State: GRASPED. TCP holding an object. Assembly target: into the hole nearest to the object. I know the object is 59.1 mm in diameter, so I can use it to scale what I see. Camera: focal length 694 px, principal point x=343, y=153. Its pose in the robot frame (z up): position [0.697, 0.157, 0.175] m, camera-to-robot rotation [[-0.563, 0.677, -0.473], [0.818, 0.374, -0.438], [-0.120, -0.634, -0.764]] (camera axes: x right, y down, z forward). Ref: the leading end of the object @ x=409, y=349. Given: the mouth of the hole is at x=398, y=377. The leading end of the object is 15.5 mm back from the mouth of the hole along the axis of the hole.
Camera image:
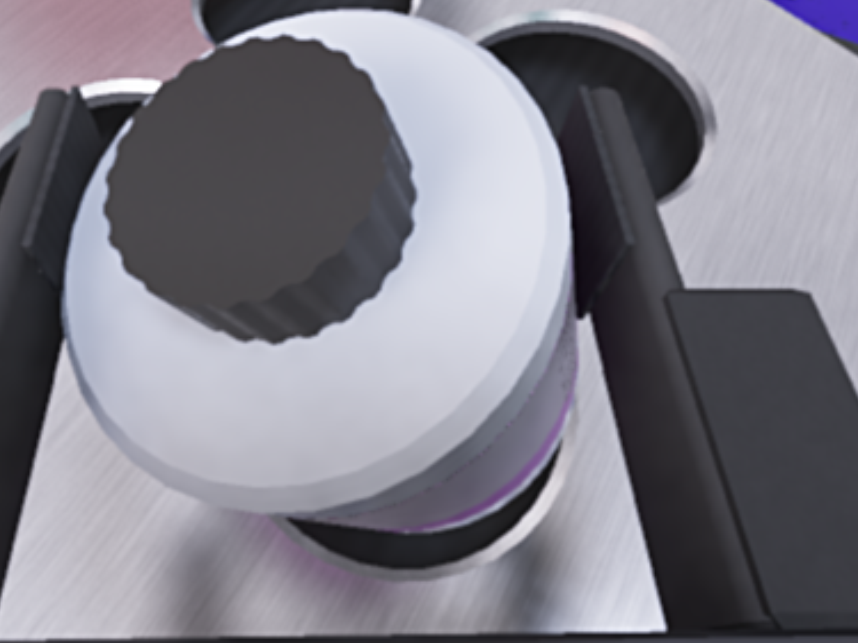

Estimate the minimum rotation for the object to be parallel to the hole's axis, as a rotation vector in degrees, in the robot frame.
[-9, -13, 1]
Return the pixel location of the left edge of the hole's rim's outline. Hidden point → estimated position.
x=238, y=360
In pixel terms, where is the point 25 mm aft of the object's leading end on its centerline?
x=373, y=309
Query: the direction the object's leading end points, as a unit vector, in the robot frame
[-0.23, 0.06, -0.97]
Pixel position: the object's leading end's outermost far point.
x=414, y=212
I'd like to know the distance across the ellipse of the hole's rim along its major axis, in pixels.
339
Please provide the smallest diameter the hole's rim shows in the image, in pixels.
326
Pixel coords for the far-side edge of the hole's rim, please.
x=409, y=234
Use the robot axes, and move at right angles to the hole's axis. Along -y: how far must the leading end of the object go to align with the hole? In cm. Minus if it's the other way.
0.14
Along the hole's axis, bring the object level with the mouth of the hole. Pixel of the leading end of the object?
x=406, y=378
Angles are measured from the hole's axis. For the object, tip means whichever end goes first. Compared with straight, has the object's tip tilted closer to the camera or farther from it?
Farther from the camera.
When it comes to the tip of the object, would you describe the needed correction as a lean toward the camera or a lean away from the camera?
Toward
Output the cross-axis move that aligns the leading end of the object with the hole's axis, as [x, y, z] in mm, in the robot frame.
[0.9, -1.4, 0.1]
